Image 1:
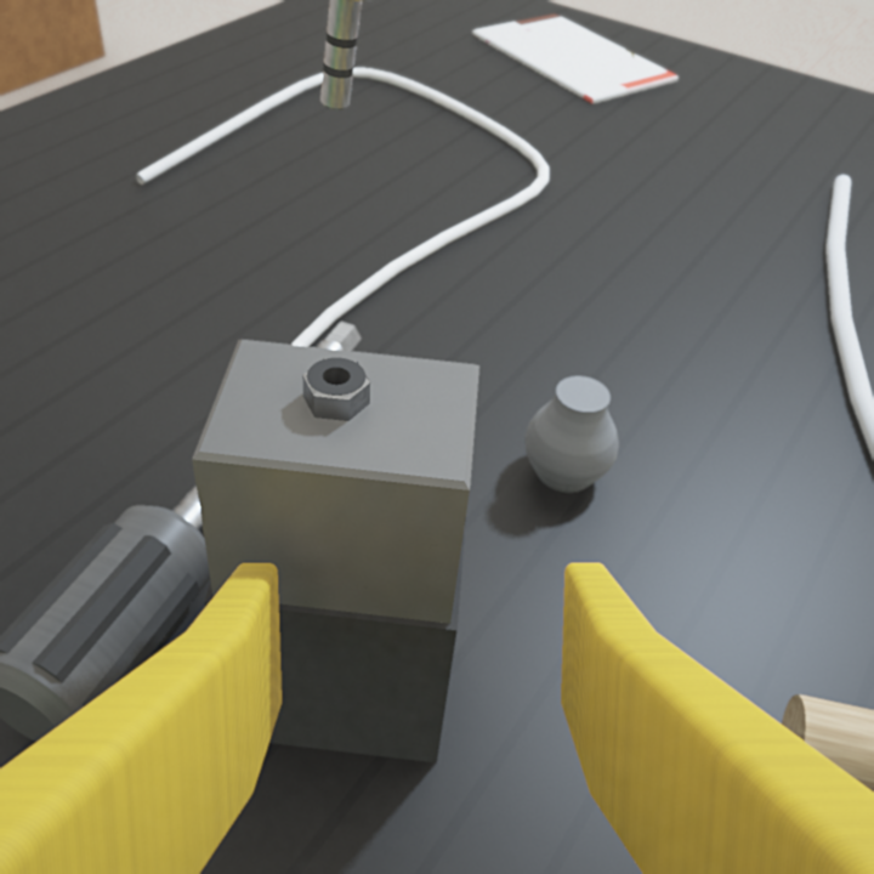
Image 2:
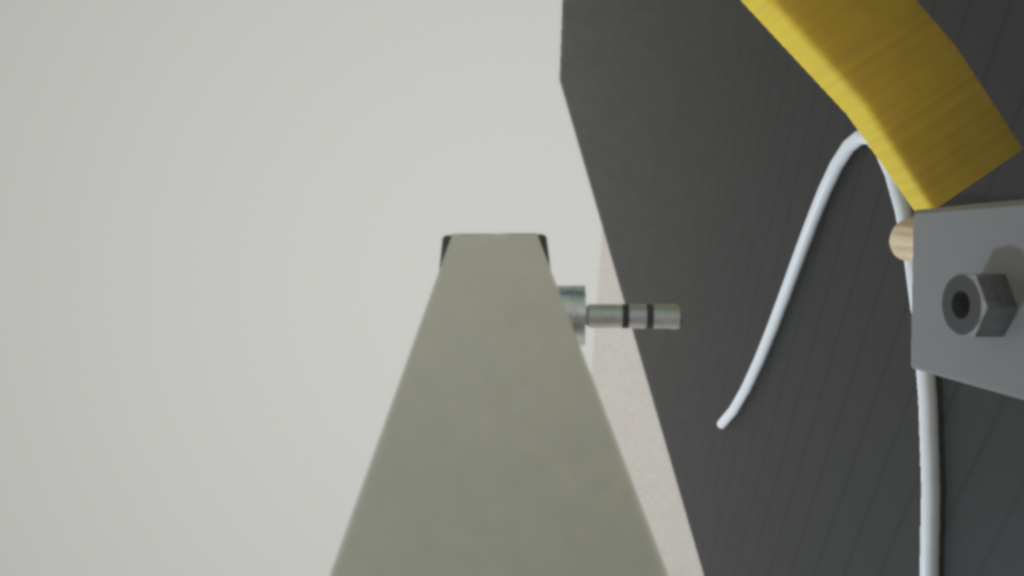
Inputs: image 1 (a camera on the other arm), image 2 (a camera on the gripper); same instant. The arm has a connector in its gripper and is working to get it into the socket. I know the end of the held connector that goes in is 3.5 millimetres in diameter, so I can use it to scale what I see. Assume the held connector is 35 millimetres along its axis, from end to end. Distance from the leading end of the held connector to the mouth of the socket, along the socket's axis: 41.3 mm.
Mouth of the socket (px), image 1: [336, 376]
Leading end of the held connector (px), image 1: [334, 105]
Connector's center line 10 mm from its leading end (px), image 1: [343, 21]
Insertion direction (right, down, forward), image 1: [-0.06, 0.72, 0.69]
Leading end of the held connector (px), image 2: [682, 316]
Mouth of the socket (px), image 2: [960, 304]
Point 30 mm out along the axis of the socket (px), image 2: [758, 307]
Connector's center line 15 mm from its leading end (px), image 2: [578, 315]
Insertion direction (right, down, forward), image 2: [1.00, -0.01, 0.02]
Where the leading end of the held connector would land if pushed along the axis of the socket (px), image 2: [962, 313]
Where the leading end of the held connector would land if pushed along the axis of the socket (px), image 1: [335, 370]
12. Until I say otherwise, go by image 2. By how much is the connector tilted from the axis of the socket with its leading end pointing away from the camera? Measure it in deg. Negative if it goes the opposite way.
-6
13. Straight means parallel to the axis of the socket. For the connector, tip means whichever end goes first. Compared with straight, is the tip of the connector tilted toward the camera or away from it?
The tip is tilted 6° toward the camera.
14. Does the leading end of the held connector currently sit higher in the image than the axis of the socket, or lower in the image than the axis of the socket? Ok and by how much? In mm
Lower, 1.2 mm
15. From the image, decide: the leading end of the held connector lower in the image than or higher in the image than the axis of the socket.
Lower
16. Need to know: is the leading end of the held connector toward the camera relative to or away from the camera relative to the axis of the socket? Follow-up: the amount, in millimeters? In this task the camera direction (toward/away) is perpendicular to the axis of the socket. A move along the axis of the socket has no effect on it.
Toward, 0.3 mm
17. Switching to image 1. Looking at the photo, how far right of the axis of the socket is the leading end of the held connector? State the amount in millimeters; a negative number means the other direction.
-0.2
